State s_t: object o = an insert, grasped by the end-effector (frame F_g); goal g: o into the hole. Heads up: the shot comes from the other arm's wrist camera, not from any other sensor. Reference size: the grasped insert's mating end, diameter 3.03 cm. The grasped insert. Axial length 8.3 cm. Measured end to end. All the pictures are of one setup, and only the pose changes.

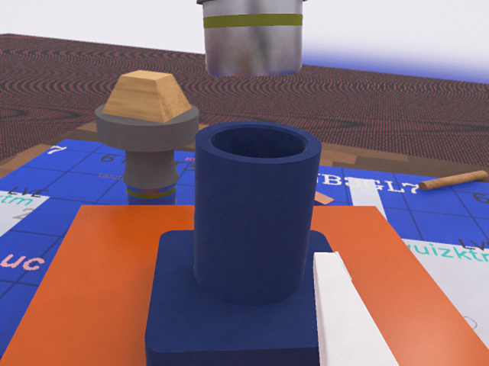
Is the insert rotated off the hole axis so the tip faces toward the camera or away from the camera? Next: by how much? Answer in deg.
Toward, 6 degrees
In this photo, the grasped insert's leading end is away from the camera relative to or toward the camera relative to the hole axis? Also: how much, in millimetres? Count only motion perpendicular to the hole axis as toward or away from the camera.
Away, 5 mm
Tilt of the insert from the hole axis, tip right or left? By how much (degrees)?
Right, 5 degrees
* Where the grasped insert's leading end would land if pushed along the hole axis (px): (249, 133)
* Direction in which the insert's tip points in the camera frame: [0.03, 0.95, 0.33]

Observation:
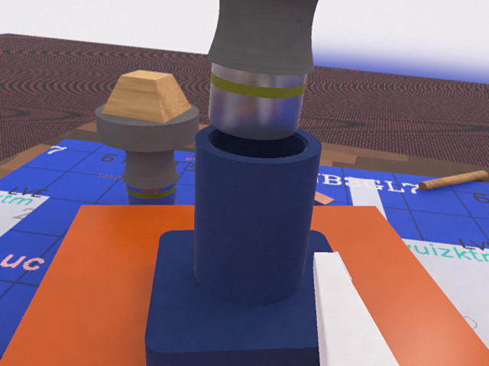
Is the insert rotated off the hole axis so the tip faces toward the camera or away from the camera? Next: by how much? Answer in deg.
Away, 2 degrees
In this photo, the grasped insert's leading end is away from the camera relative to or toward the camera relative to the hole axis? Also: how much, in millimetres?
Away, 6 mm
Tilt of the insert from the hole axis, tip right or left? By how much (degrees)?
Left, 3 degrees
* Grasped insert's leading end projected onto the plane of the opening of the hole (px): (252, 133)
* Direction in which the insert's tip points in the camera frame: [-0.10, 0.89, 0.45]

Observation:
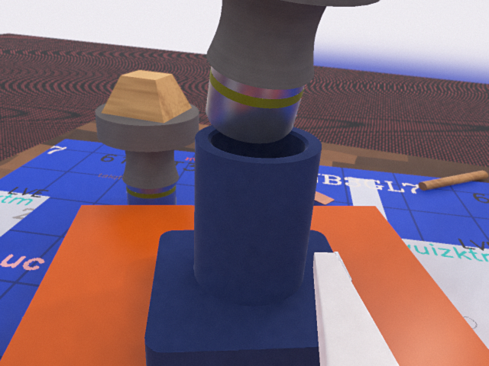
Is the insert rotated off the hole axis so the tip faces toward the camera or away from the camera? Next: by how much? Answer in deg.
Away, 15 degrees
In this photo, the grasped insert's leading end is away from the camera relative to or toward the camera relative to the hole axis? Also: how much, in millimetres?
Away, 9 mm
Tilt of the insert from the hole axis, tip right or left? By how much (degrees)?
Left, 7 degrees
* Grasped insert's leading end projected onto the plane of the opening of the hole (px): (248, 130)
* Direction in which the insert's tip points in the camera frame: [-0.16, 0.75, 0.64]

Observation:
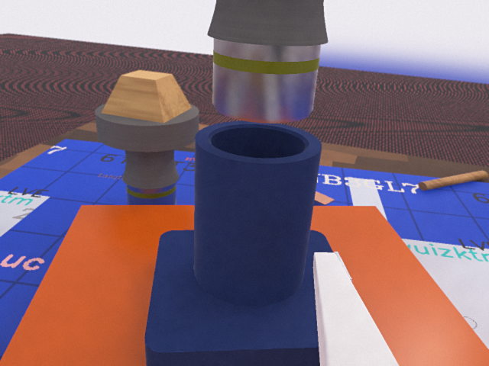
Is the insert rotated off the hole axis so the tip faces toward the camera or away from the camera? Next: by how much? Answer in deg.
Away, 1 degree
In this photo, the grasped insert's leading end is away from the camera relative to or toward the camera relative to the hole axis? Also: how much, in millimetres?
Toward, 6 mm
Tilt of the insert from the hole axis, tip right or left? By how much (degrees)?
0 degrees
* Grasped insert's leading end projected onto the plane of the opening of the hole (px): (259, 145)
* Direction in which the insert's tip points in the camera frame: [-0.05, 0.90, 0.43]

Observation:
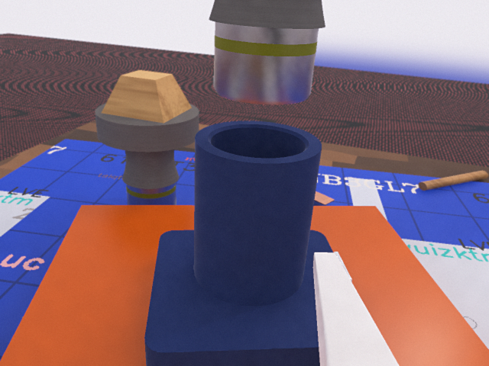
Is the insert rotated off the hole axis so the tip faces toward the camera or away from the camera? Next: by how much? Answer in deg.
0 degrees
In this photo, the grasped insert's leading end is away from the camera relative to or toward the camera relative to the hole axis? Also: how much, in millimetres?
0 mm
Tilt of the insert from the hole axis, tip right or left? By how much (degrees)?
0 degrees
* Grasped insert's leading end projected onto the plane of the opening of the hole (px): (258, 139)
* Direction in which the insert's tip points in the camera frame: [-0.06, 0.90, 0.42]

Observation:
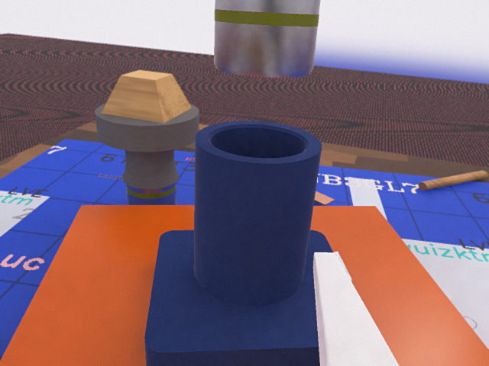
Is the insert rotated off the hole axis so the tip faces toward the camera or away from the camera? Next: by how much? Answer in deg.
Toward, 2 degrees
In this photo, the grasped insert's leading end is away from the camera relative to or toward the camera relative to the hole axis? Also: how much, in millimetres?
0 mm
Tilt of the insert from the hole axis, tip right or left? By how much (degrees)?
Right, 1 degree
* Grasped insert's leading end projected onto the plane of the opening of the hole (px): (258, 139)
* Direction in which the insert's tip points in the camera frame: [-0.05, 0.92, 0.39]

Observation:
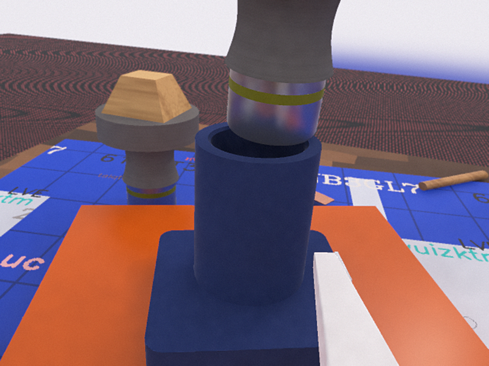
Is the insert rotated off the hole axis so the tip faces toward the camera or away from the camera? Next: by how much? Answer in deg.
Away, 6 degrees
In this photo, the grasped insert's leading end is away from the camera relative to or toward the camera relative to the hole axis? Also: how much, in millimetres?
Away, 6 mm
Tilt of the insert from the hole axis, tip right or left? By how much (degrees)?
Left, 2 degrees
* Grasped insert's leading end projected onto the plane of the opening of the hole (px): (270, 134)
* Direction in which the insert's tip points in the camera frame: [-0.09, 0.85, 0.52]

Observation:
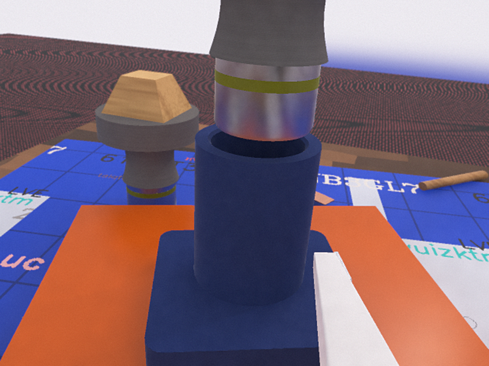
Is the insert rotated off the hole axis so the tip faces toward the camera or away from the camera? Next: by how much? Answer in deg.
0 degrees
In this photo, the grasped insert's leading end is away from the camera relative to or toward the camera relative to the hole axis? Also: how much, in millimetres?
Toward, 7 mm
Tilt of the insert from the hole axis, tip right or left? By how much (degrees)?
0 degrees
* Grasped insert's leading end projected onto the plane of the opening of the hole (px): (261, 146)
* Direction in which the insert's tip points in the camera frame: [-0.06, 0.90, 0.42]
